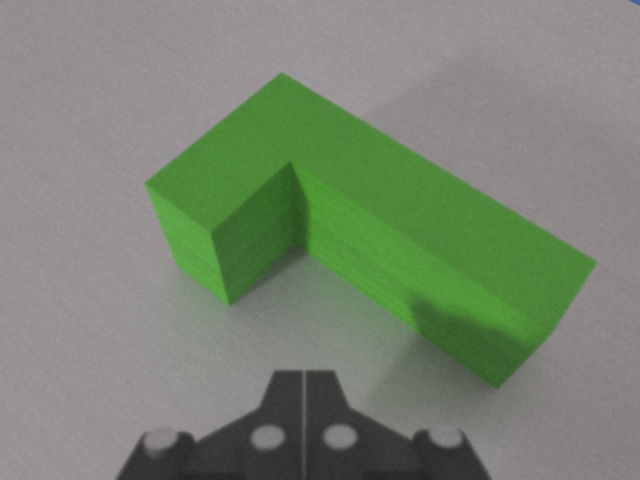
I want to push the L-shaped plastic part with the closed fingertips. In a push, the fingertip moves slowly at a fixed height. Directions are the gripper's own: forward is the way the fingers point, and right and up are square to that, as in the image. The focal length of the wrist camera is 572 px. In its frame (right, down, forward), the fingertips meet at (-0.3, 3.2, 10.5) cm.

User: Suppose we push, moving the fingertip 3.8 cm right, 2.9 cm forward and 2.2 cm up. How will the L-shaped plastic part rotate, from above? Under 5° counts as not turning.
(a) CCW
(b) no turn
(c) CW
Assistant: a

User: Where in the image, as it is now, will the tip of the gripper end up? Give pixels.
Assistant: (478, 246)
